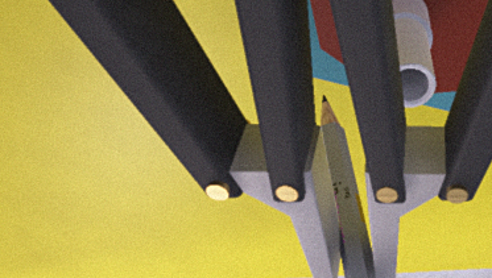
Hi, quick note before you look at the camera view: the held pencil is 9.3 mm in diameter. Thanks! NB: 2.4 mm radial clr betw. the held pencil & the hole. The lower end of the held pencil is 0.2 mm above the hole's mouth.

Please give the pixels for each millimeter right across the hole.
2.7
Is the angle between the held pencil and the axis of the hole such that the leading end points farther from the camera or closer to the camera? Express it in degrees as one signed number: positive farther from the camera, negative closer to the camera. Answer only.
-2
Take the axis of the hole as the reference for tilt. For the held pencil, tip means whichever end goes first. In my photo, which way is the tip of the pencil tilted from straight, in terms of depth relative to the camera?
Toward the camera
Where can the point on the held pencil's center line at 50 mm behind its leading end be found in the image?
[345, 199]
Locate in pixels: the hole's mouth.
[410, 86]
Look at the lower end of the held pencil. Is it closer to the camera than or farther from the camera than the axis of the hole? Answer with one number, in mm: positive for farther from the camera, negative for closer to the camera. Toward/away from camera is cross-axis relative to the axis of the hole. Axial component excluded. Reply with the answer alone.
+3.0
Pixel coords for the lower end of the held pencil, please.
[323, 95]
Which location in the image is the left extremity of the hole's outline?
[391, 87]
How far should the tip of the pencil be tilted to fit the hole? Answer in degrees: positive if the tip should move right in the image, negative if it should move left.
+9°
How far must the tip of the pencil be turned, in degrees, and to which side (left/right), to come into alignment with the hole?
9 degrees, right
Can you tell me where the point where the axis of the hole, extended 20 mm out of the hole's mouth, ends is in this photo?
[414, 122]
